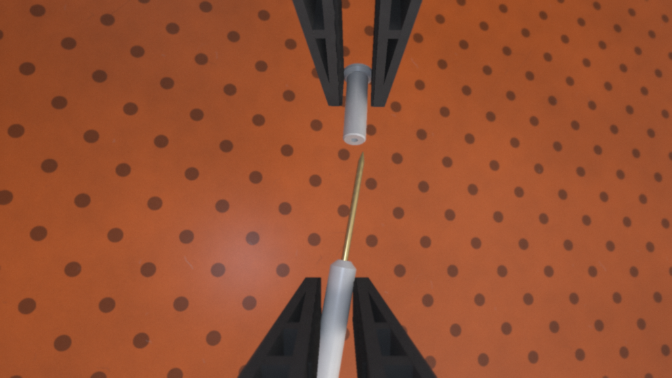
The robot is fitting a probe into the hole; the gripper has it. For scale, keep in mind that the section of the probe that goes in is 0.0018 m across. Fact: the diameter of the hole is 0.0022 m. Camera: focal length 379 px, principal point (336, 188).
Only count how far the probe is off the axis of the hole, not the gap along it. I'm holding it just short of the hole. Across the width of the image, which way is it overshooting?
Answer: To the right.

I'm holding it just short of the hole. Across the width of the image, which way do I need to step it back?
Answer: To the left.

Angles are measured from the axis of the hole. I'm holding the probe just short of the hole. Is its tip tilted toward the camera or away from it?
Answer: Toward the camera.

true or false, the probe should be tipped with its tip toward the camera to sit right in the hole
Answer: false

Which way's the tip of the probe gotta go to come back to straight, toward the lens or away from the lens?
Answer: Away

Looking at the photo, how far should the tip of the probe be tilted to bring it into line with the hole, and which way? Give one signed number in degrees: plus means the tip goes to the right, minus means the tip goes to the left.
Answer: -7°

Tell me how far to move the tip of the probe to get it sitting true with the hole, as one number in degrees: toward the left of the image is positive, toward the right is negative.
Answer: 7°

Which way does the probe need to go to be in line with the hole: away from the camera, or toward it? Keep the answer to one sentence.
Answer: It needs to go away from the camera.

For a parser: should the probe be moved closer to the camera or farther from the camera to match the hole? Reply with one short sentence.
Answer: It should be moved farther from the camera.
